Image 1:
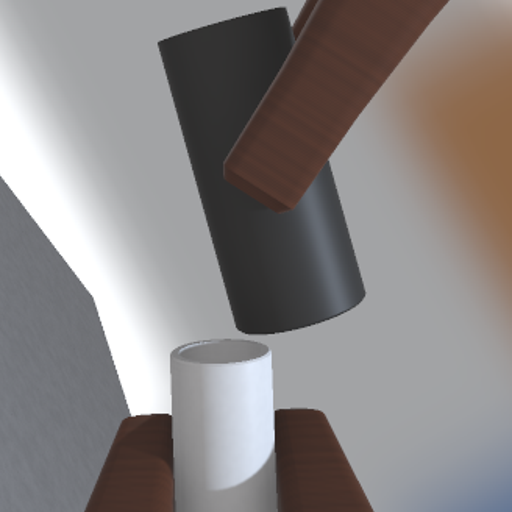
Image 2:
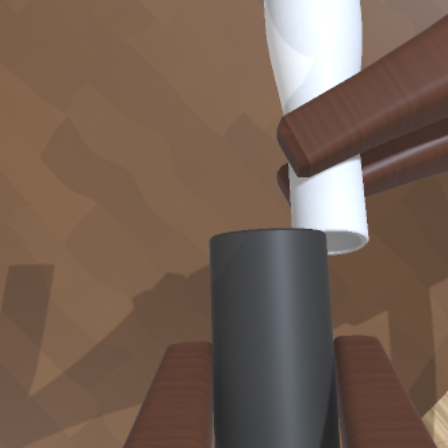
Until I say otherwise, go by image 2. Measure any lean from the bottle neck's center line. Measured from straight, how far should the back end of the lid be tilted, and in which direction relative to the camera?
13°, toward the camera
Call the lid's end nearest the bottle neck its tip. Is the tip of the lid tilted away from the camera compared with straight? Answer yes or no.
no
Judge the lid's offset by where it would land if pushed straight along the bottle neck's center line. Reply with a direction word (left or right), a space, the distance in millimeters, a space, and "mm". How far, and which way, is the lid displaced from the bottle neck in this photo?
left 8.0 mm
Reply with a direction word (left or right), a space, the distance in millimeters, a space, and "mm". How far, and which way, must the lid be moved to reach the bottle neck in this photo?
right 8.0 mm
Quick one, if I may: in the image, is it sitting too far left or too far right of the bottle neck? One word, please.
left
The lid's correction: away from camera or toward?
Away from the camera.
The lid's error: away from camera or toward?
Toward the camera.
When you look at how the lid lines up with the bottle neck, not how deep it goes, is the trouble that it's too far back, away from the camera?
No
